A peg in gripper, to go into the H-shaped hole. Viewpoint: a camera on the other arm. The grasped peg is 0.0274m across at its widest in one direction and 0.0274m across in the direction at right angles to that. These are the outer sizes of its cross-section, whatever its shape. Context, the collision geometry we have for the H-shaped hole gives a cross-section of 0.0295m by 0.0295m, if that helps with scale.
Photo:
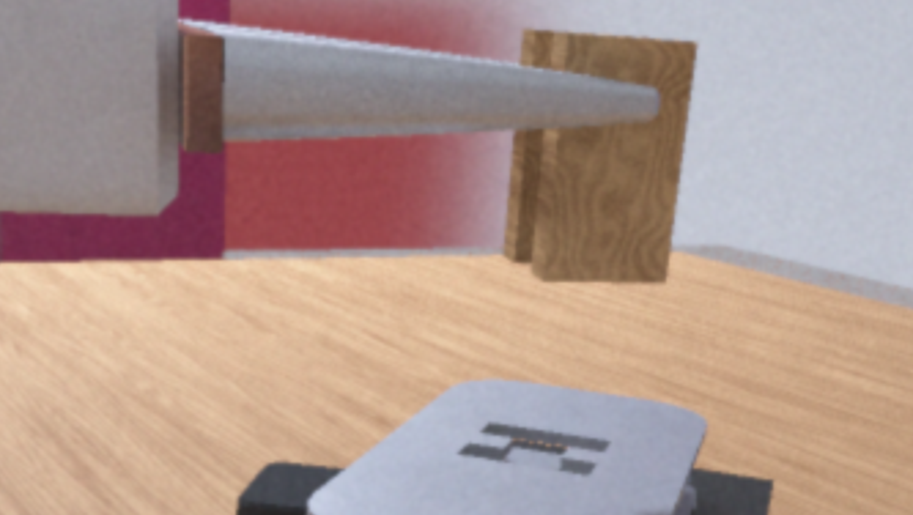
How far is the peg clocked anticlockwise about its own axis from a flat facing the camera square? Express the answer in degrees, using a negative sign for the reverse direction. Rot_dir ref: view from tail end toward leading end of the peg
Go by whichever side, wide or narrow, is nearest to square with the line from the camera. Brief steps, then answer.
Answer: Across its leading end, its midline runs from (522, 268) to (640, 270)
Square to the camera, that would run from (518, 264) to (645, 275)
So it's rolled about 22° anticlockwise
Answer: 22
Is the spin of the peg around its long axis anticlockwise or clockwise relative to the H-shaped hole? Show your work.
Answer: Across its leading end, its midline runs from (522, 268) to (640, 270)
Matched to the H-shaped hole, that would run from (520, 262) to (644, 277)
So it's rolled about 32° anticlockwise
Answer: anticlockwise
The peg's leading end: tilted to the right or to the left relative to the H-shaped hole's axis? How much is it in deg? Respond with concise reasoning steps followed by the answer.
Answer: Leading end at (581, 269)
30 mm back along its center line: (597, 126)
If it were straight, that would be at (598, 126)
The difference has a component of 0.7 px to the left
At about 4.81 px/mm, that's 0.7 / 4.81 = 0.1 mm
Its tail end leans asin(0.1 / 30) = 0° that way
Answer: 0°
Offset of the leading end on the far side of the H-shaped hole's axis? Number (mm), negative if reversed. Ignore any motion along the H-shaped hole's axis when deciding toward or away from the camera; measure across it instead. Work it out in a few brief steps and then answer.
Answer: Leading end at (581, 269), H-shaped hole at (536, 447)
Gap along the axis ≈ 40.7 mm
Pushed straight in, it lands at (561, 448)
Its miss has a component of 1.5 px further from the camera
Scale that way ≈ 1.24 px/mm
Offset = 1.5 / 1.24 = 1.2 mm
Answer: 1.2
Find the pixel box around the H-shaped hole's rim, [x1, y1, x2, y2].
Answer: [460, 423, 609, 474]
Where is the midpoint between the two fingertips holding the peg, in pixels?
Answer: (621, 97)
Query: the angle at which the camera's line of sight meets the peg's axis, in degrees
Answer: 80
